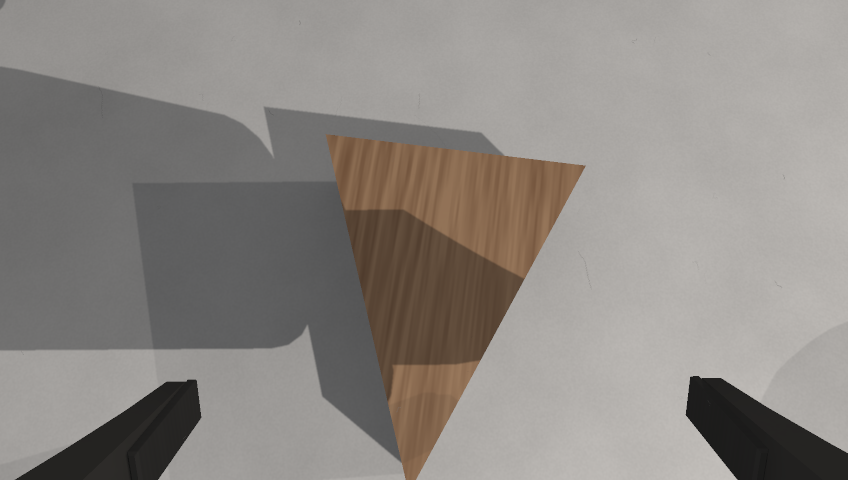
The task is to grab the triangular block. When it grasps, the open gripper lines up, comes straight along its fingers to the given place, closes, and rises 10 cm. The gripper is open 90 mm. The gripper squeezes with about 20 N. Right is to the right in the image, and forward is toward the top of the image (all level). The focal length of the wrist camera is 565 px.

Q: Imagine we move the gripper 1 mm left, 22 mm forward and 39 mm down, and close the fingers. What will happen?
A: It's held firmly, and lifts cleanly.

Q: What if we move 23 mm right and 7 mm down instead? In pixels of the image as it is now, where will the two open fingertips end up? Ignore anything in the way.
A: (330, 397) and (789, 395)

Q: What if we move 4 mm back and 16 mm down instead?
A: (228, 418) and (655, 416)
